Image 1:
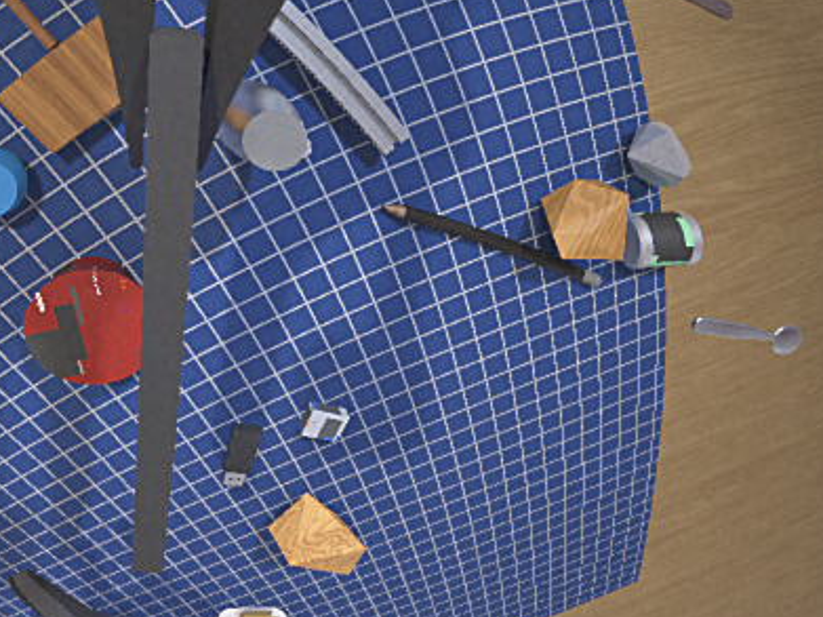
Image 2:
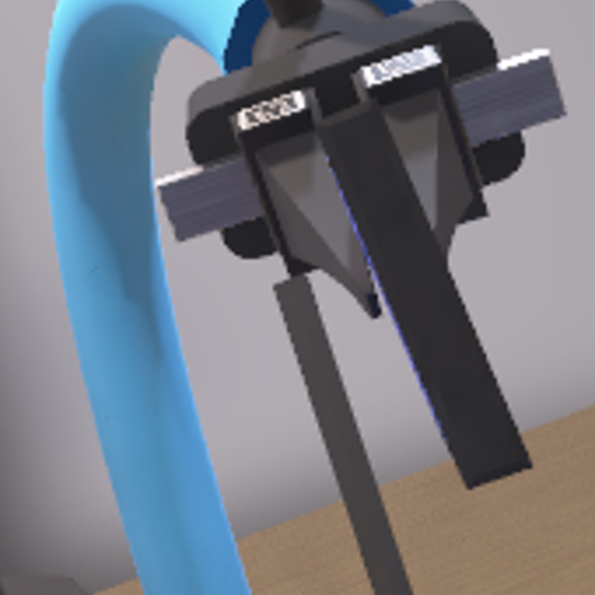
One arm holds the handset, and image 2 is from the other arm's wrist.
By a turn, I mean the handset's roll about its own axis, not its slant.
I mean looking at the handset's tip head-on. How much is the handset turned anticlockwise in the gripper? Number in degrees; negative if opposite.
+4
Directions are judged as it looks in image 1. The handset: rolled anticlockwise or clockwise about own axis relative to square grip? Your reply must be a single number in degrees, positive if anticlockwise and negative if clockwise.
-4
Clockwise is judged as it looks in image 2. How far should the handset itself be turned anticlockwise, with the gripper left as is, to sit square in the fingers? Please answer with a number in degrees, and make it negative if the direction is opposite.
-4
